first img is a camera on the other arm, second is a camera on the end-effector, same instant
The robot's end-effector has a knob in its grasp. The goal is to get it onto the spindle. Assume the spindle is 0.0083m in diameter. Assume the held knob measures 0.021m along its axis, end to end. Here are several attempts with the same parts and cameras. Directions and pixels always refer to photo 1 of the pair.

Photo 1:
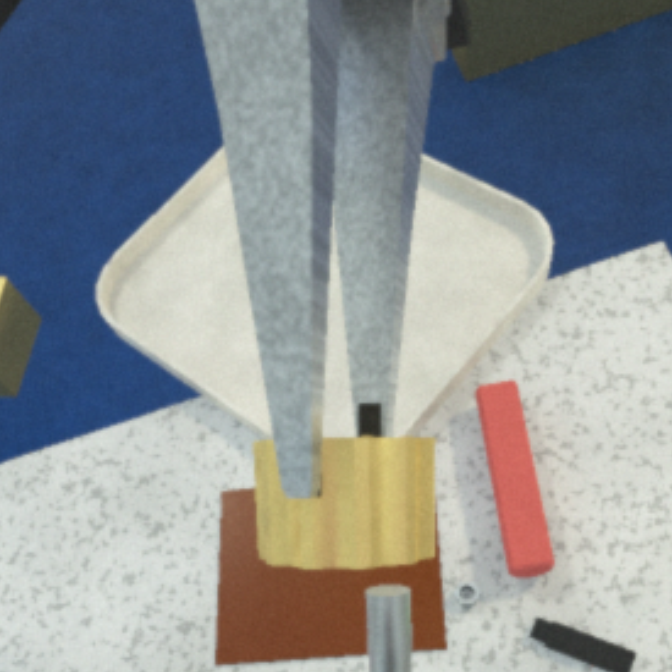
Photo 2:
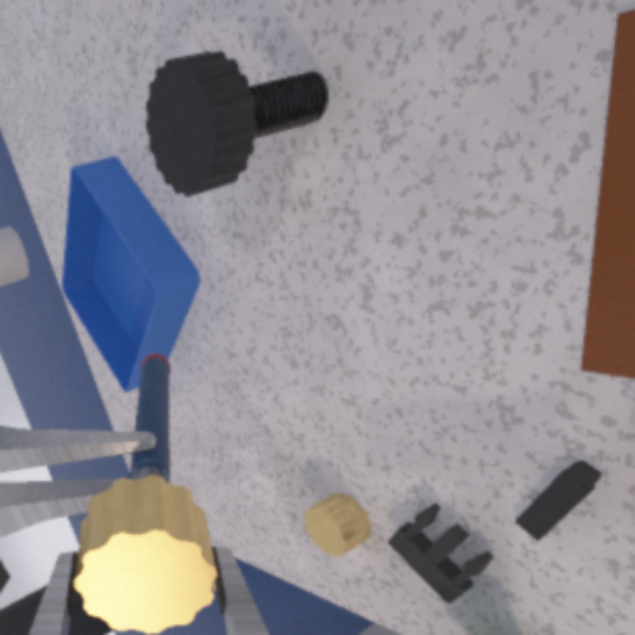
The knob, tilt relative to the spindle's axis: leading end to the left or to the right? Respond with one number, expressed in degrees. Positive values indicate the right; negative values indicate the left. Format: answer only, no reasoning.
-1
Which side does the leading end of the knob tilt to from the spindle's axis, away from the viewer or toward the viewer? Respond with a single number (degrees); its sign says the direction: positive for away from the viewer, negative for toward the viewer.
-3
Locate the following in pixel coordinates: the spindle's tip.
(387,590)
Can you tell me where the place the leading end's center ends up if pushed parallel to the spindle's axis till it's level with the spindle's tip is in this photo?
(349,589)

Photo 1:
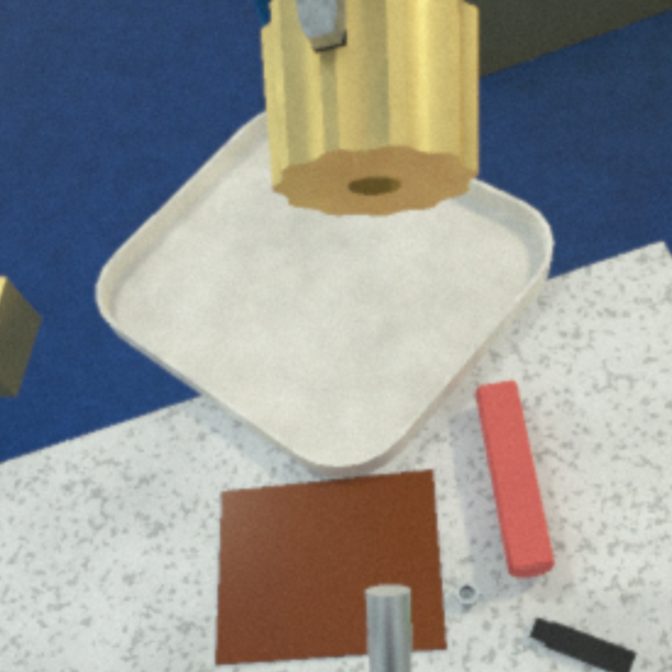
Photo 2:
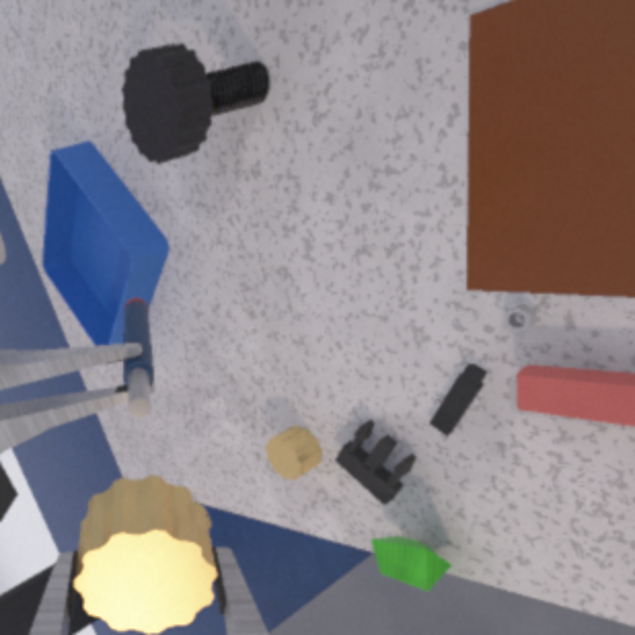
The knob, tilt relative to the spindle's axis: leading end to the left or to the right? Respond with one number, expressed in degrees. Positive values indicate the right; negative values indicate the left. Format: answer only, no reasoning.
0
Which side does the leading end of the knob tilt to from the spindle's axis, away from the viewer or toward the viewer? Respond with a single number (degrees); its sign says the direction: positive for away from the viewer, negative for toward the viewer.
0
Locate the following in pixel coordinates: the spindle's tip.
(387,590)
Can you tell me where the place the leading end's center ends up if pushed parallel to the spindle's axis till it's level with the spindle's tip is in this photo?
(387,590)

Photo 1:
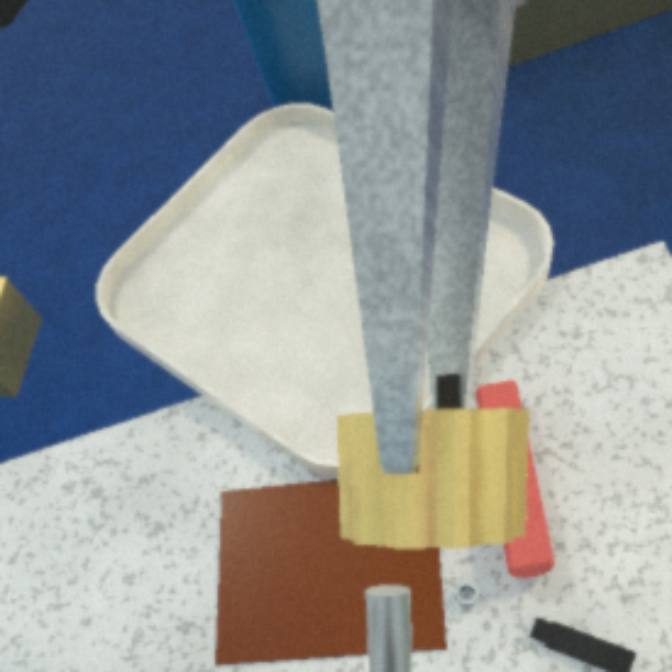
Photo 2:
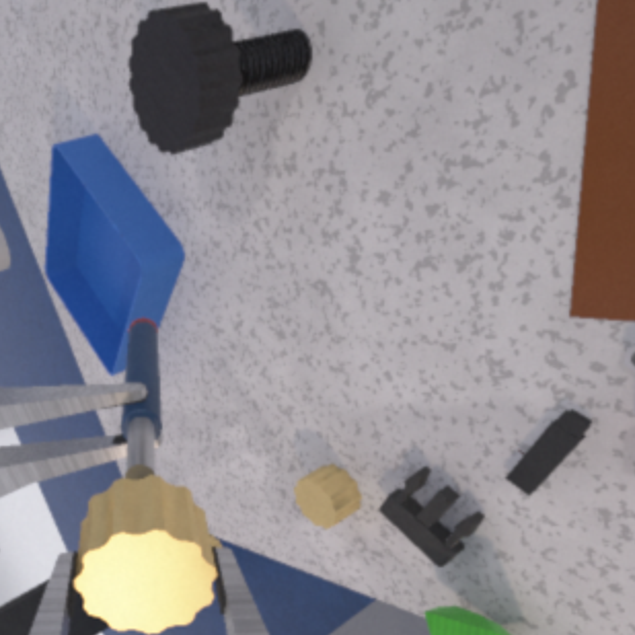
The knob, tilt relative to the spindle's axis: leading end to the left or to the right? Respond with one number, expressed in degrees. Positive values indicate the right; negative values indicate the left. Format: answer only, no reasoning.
-1
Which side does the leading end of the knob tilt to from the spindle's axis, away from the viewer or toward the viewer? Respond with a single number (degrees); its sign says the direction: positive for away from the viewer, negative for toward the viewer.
-2
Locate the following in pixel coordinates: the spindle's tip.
(387,590)
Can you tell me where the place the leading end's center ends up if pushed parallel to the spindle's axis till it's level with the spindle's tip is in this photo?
(432,591)

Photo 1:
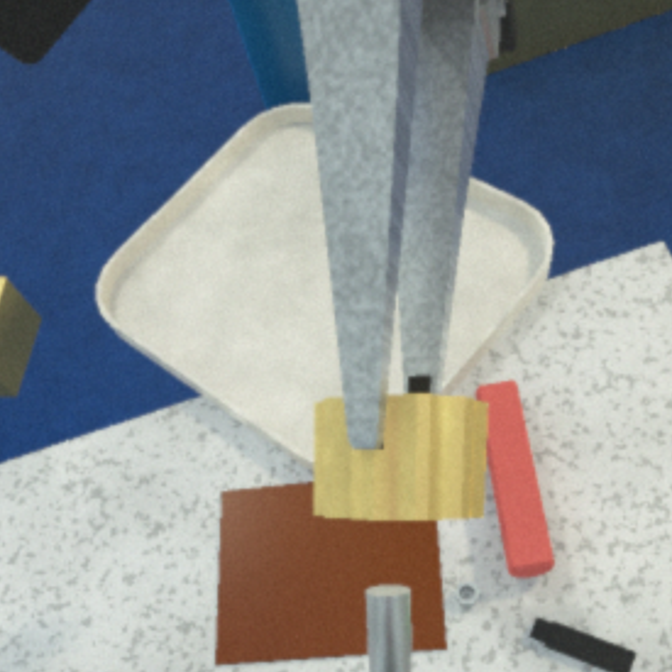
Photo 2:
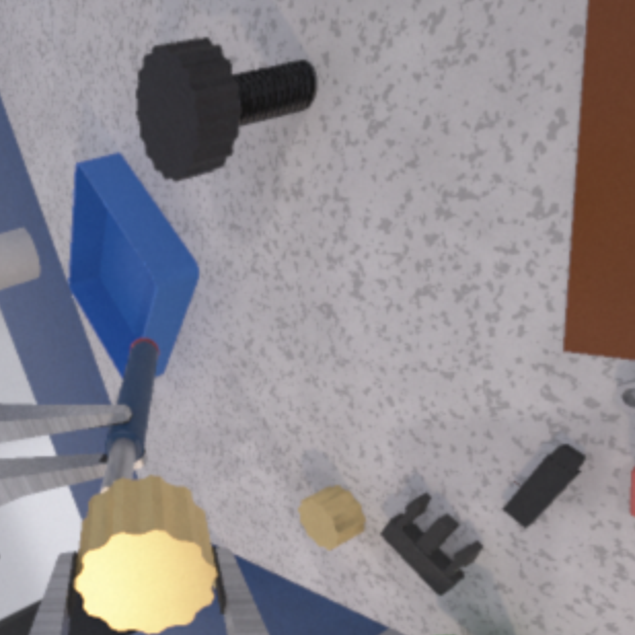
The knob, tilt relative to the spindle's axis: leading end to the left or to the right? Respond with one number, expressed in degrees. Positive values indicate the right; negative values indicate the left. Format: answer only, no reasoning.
-3
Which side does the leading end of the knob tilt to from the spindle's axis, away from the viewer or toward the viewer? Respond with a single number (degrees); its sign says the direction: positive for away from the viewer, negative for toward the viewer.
-5
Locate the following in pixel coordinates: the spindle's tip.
(387,590)
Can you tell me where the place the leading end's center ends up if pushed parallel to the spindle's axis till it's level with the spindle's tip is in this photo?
(400,578)

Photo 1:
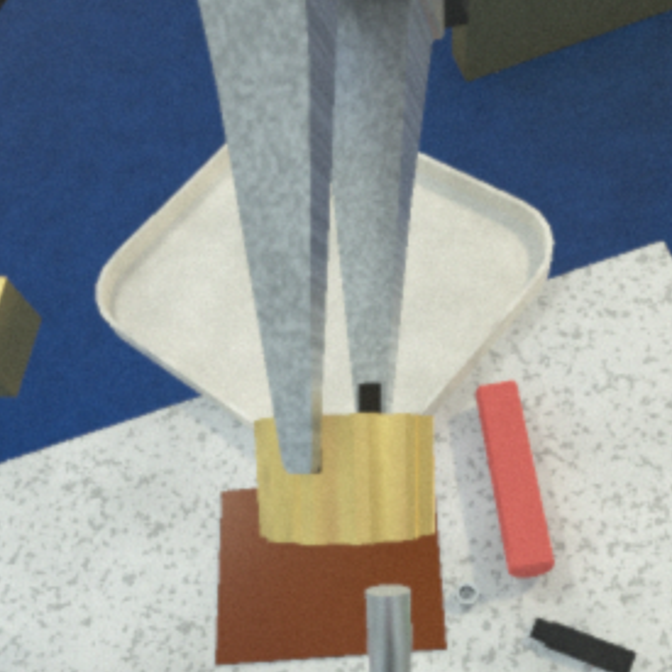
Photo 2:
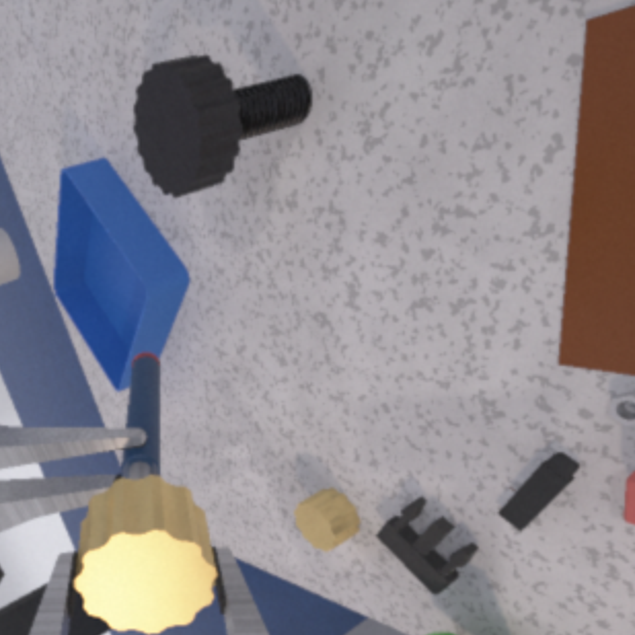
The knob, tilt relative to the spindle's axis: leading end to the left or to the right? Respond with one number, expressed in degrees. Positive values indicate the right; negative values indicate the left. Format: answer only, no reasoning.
-1
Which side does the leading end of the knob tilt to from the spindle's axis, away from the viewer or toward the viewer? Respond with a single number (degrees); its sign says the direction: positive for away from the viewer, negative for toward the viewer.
-3
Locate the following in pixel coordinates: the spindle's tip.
(387,590)
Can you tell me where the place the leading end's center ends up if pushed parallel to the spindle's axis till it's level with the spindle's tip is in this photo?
(350,585)
